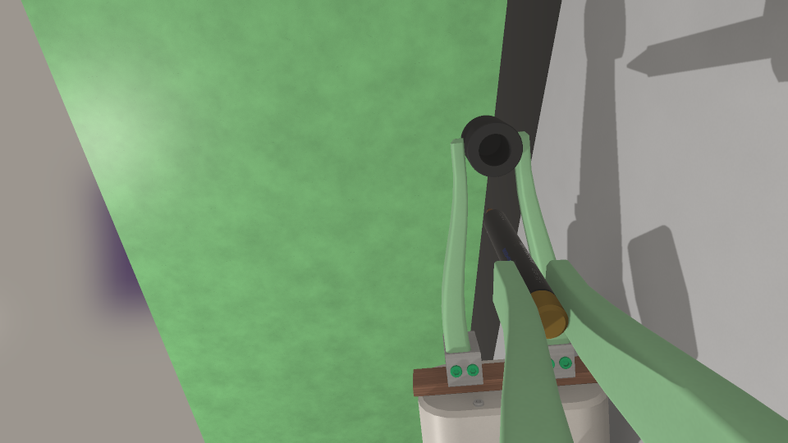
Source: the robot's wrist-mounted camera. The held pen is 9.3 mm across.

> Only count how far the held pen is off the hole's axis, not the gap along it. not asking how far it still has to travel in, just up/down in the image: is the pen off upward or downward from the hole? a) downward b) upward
a

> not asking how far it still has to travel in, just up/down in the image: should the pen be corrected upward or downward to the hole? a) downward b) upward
b

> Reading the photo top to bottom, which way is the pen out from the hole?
Toward the bottom

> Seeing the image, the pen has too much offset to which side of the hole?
The left

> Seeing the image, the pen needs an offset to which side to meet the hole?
The right

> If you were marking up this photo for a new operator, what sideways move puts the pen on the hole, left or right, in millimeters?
Right, 3 mm
